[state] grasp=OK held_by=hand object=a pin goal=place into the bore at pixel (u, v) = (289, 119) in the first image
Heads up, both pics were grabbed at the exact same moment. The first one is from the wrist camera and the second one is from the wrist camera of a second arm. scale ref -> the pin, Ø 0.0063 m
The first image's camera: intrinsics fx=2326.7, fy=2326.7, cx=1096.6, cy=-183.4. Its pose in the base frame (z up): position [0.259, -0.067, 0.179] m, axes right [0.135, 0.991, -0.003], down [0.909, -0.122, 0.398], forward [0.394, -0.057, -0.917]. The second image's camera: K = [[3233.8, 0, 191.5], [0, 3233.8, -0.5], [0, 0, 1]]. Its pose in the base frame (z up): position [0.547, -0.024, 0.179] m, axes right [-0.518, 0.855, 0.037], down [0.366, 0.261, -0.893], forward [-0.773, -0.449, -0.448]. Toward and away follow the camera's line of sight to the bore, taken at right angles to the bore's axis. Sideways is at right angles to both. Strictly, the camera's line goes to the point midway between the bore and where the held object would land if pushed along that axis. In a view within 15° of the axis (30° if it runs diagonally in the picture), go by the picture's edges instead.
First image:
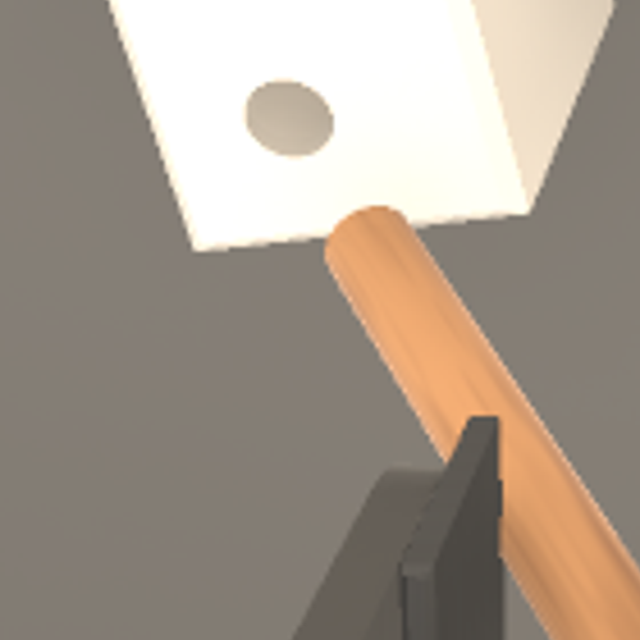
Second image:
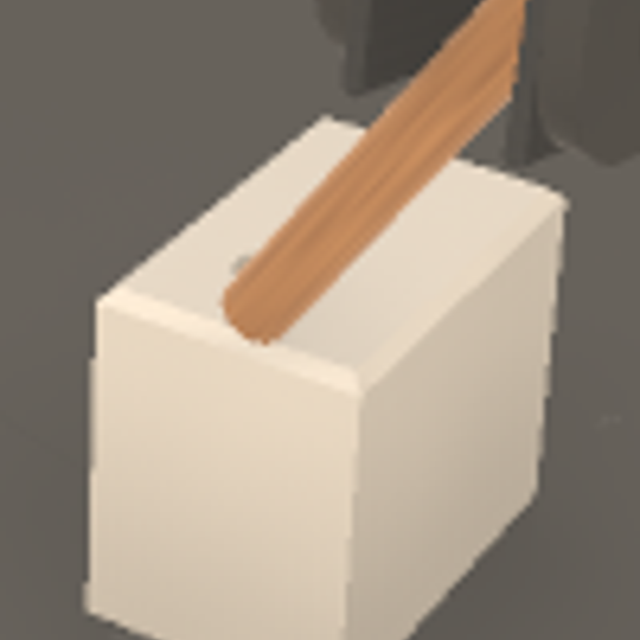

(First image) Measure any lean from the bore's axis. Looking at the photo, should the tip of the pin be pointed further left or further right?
It should be pointed further right.
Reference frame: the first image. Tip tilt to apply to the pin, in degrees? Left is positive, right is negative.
-30.0°
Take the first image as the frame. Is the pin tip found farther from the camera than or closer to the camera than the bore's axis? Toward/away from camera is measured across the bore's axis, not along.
farther
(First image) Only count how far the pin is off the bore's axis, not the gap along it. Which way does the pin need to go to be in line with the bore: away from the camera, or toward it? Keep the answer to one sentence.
It needs to go toward the camera.
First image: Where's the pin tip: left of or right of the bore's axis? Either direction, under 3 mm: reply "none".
right
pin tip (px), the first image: (368, 243)
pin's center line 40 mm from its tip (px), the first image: (582, 583)
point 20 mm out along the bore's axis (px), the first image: (188, 279)
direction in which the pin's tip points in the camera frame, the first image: [-0.55, -0.37, 0.74]
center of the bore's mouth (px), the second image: (270, 270)
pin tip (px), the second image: (255, 310)
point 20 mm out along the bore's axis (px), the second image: (282, 65)
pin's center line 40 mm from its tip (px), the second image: (498, 48)
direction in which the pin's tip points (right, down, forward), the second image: [-0.43, 0.55, 0.71]
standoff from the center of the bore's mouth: 2.4 mm
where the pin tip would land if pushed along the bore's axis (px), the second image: (254, 335)
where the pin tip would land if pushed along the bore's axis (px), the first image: (377, 224)
